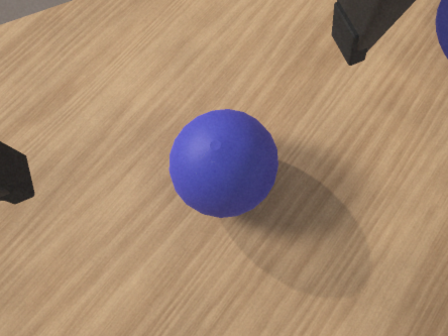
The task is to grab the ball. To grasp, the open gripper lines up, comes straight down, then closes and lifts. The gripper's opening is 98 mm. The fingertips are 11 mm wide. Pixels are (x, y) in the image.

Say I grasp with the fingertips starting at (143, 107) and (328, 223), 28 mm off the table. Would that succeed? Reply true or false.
true
